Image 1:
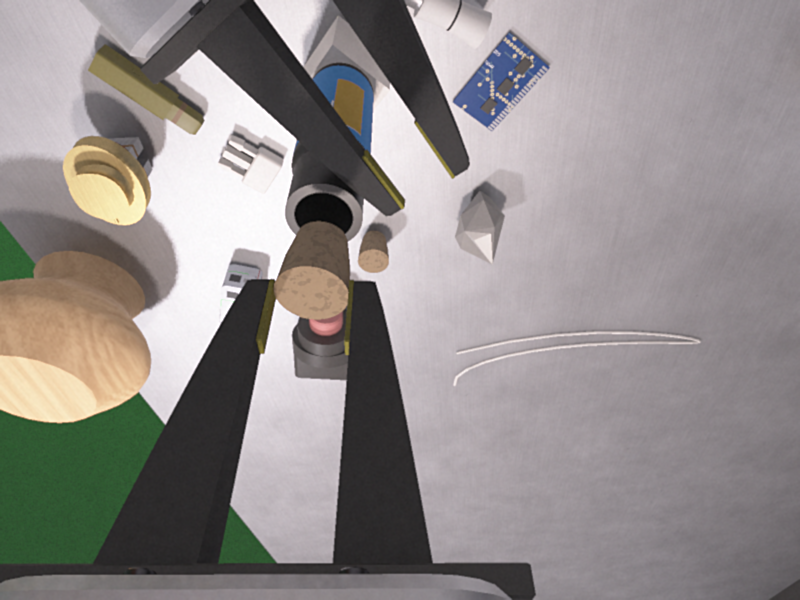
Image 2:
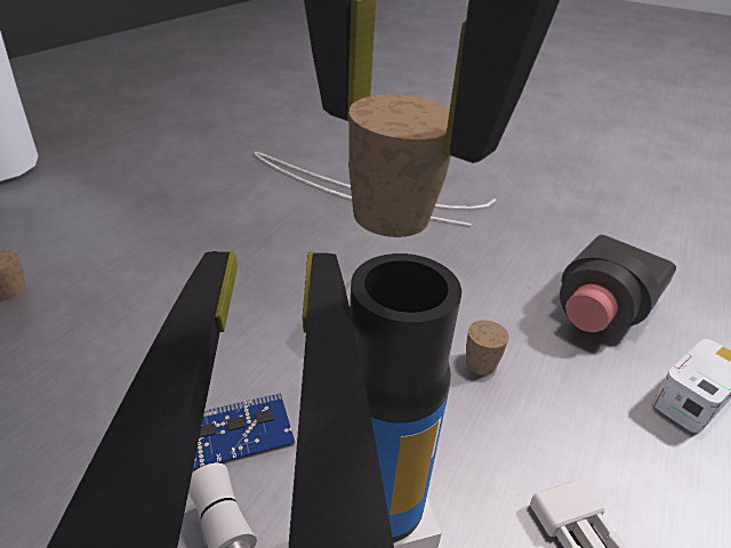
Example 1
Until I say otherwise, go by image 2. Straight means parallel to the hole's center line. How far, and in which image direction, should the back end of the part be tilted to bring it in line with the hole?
2° to the left
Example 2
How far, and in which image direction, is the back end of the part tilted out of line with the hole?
2° to the right
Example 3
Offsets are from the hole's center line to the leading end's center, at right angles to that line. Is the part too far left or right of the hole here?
left
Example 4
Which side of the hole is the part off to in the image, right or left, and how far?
Left, 5.4 mm
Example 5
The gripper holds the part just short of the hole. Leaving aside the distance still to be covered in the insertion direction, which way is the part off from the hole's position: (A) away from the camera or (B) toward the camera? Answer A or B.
B
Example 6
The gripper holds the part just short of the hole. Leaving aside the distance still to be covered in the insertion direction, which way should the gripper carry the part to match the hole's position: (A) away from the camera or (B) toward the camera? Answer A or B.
A
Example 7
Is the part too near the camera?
Yes
